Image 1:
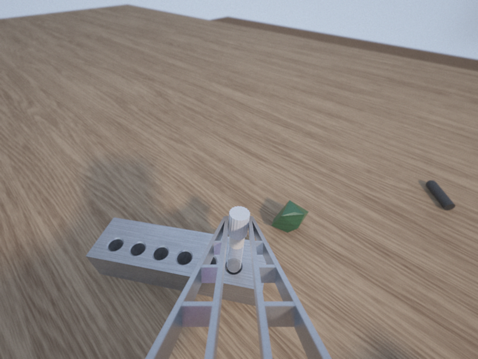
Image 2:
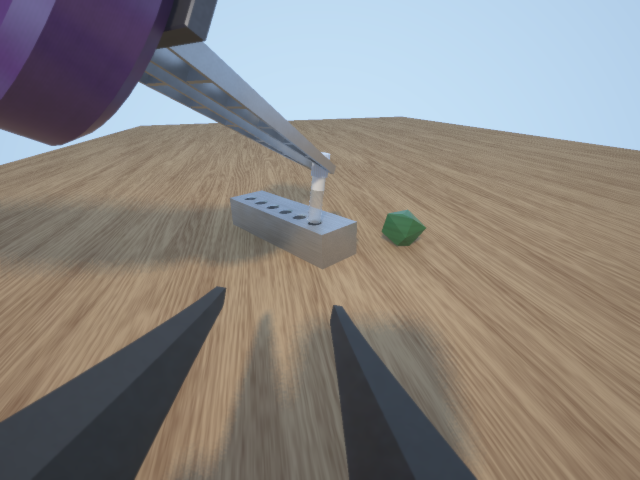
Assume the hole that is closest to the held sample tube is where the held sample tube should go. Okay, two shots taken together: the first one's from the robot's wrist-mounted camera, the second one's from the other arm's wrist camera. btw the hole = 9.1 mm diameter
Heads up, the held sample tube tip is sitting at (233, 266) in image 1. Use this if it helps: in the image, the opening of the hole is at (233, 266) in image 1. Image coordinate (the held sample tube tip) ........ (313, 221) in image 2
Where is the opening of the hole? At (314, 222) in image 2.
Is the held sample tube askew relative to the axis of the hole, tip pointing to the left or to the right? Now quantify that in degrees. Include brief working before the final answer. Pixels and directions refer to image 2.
Tip at (313, 221)
30 mm back along its center line: (319, 175)
If it were straight, that would be at (312, 175)
The difference has a component of 6.7 px to the right
At about 1.63 px/mm, that's 6.7 / 1.63 = 4.1 mm
Its upper end leans asin(4.1 / 30) = 8° that way, so its tip points to the left
So: Left, 8°
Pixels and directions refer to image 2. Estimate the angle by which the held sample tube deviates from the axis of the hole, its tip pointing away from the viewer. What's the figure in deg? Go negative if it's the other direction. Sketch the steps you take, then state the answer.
If it were straight, the held sample tube would be seen about 69° from end-on
It's seen about 72° from end-on
Its upper end leans 72 - 69 = 3° away from the viewer, so its tip points toward the viewer
So: -3
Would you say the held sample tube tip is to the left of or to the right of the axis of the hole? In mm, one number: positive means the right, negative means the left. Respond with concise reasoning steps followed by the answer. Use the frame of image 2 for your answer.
Tip at (313, 221), hole at (314, 222)
Gap along the axis ≈ 0.7 mm
Pushed straight in, it lands at (313, 222)
Its miss has a component of 0.7 px to the left
Scale that way ≈ 1.54 px/mm
Offset = 0.7 / 1.54 = 0.5 mm
So: -0.5
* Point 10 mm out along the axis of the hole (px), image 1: (233, 257)
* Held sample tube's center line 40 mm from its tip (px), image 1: (239, 218)
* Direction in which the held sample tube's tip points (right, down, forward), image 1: [-0.08, 0.81, 0.58]
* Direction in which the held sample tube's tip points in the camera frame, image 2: [-0.12, 0.93, 0.35]
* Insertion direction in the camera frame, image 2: [0.02, 0.91, 0.40]
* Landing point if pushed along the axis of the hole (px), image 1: (233, 267)
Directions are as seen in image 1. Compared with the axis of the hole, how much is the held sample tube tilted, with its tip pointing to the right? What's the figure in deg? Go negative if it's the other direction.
-5
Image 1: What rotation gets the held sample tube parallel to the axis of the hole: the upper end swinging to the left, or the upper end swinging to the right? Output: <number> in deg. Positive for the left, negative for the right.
5
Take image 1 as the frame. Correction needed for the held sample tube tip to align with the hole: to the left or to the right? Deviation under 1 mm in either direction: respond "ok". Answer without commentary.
ok
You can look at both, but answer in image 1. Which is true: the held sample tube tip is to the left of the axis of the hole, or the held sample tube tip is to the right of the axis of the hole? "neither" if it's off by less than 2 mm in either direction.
neither
